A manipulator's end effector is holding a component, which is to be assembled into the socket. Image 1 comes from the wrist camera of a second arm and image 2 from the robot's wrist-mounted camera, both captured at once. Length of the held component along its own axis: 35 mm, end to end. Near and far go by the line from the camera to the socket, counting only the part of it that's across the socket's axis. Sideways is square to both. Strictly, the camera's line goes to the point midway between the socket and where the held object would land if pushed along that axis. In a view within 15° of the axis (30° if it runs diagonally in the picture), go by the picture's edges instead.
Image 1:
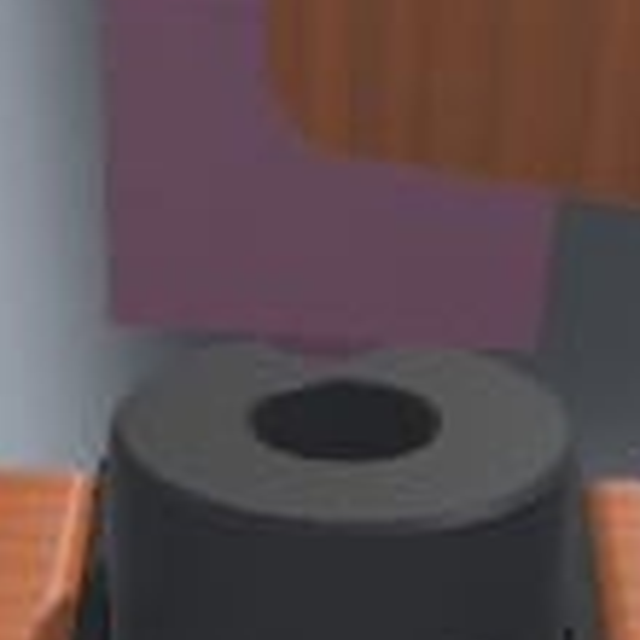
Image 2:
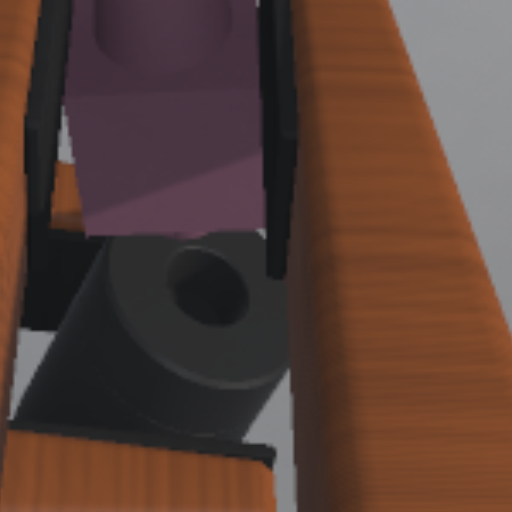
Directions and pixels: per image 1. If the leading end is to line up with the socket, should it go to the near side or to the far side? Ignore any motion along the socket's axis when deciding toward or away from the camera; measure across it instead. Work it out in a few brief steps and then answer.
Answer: Image 1: leading end at [326, 288], socket at [343, 419]
Image 2: leading end at [184, 205], socket at [206, 285]
Let g be the gap along the axis, d the offset away from image 1's camera, and s the offset to the right in image 1
s ≈ -0.8 mm
In image 1 it looks 4.7 mm out along the axis: 0.91 g + 0.42 d = 4.7
In image 2 it looks -4.7 mm across the axis (right is positive): 0.9 d + 0.44 s = -4.7
Solving: g = 7.4 mm, d = -4.8 mm
Answer: Far side

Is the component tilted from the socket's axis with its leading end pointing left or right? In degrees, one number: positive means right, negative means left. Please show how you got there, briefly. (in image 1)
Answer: Leading end at [326, 288]
10 mm back along its center line: [338, 90]
If it were straight, that would be at [332, 23]
The difference has a component of 7.3 px right
At about 29.14 px/mm, that's 7.3 / 29.14 = 0.3 mm
Its back end leans asin(0.3 / 10) = 2° that way, so its leading end points left
Answer: -2

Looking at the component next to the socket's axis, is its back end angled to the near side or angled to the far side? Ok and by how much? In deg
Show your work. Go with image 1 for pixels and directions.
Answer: If it were straight, the component would be seen about 68° from end-on
It's seen about 42° from end-on
Its back end leans 68 - 42 = 26° to the near side, so its leading end points to the far side
Answer: Near side, 26 degrees

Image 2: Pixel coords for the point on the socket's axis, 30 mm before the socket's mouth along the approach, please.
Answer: [358, 31]

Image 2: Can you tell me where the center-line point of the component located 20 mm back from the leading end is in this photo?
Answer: [163, 22]

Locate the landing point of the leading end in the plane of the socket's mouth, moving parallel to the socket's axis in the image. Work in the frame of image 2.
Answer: [152, 263]

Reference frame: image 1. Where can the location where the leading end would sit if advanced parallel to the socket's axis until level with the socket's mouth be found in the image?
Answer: [321, 473]

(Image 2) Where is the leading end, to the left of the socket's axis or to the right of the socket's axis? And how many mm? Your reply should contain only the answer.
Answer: Left, 4.8 mm
